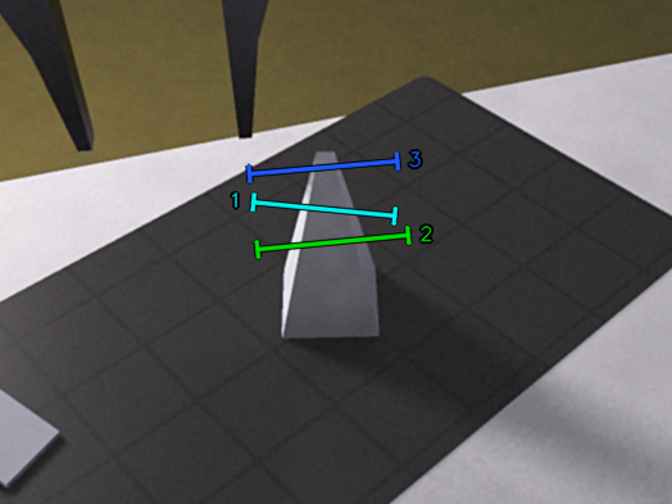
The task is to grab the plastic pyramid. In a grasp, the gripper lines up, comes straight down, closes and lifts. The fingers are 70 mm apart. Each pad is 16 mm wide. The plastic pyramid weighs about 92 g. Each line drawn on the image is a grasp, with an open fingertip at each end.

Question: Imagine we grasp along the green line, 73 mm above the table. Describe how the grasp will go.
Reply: The fingers miss it, and close on air.
